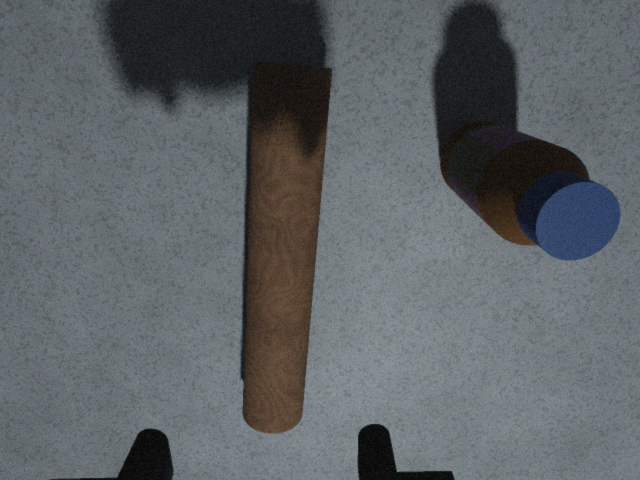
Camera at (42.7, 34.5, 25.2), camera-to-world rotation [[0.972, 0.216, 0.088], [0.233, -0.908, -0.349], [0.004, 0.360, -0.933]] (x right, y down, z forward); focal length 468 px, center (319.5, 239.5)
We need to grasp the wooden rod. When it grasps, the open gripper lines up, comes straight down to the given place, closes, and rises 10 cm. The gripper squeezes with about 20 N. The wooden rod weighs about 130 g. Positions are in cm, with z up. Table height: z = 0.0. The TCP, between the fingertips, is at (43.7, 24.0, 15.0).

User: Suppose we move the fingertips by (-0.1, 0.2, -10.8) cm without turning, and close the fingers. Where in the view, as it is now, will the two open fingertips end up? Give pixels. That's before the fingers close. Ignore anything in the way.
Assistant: (232, 279) and (339, 277)

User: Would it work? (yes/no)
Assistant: no

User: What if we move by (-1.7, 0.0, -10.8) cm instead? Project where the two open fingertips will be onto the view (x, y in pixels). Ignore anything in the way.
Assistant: (200, 277) and (306, 274)

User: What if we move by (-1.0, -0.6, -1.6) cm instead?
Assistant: (154, 423) and (319, 419)
